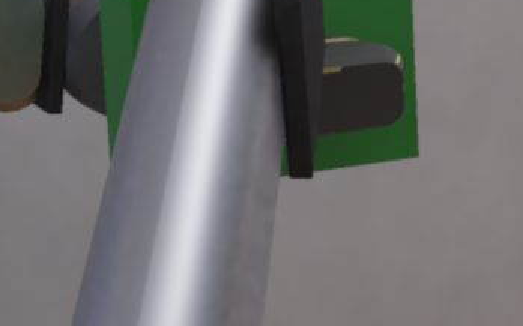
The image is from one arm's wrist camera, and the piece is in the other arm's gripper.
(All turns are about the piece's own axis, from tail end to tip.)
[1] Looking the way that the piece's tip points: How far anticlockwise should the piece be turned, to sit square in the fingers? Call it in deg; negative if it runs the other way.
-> 7.3
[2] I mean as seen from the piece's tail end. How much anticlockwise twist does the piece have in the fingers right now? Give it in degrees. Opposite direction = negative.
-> -7.3
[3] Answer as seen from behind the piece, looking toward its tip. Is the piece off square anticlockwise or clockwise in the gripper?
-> clockwise
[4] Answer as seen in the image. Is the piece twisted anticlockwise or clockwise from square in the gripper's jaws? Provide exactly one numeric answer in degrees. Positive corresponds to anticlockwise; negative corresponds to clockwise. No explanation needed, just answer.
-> 7.3
